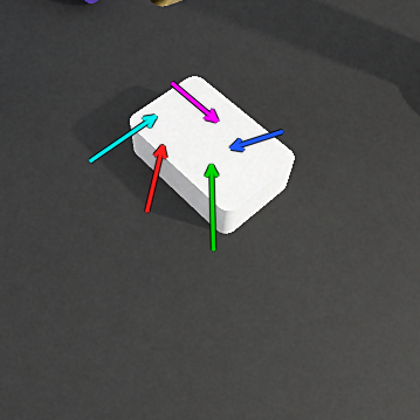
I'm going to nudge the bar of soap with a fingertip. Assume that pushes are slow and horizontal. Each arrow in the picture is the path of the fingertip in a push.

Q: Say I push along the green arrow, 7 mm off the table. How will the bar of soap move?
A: It slides, and turns counterclockwise by about 15° (seen from above).
